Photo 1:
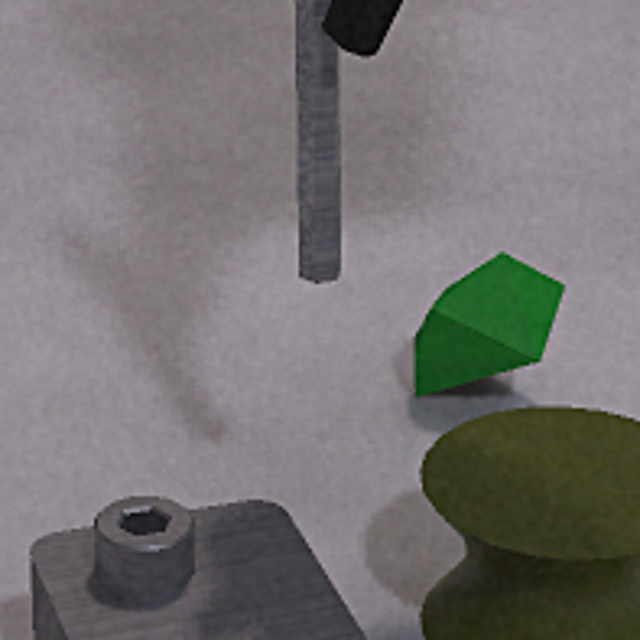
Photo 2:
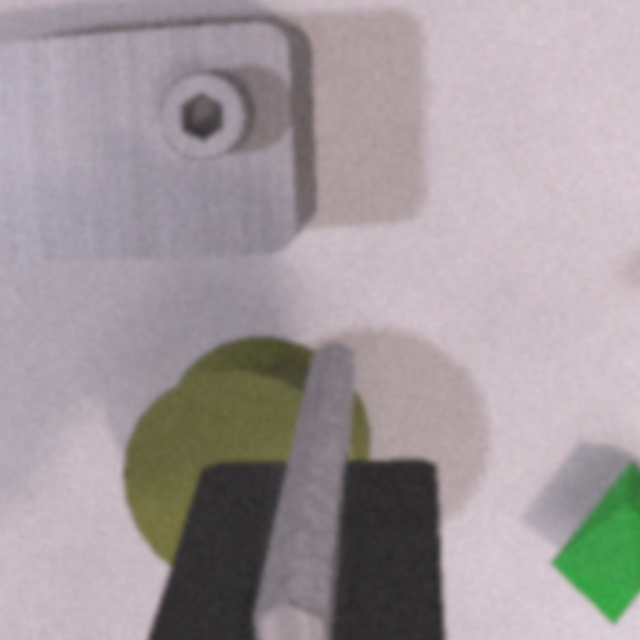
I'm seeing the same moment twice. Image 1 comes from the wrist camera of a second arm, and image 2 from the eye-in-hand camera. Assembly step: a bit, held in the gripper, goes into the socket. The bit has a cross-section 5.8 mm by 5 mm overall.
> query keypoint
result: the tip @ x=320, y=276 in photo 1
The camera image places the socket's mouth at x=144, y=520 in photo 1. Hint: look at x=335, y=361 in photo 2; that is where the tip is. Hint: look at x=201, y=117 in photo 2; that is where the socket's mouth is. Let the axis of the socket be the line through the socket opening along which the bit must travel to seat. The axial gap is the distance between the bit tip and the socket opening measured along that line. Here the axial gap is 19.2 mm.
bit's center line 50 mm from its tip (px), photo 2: x=306, y=538
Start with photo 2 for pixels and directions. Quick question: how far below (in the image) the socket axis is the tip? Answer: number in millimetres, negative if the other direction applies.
29.1
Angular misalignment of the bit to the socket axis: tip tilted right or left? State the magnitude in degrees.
left, 4.8°
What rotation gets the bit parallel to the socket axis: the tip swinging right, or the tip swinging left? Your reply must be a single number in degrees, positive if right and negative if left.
4.8
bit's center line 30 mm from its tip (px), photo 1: x=317, y=50
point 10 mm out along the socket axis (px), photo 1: x=142, y=450
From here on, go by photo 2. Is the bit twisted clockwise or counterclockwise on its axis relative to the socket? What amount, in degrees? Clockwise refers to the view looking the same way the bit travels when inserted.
counterclockwise, 1.4°
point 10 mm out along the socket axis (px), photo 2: x=182, y=123
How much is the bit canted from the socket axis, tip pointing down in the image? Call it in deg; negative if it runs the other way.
0.1
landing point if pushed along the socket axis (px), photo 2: x=353, y=322
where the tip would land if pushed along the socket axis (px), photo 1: x=317, y=406
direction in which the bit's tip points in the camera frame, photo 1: [0.00, 0.90, 0.43]
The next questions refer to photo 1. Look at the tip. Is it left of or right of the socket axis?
right
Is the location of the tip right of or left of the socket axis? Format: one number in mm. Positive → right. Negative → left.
22.0
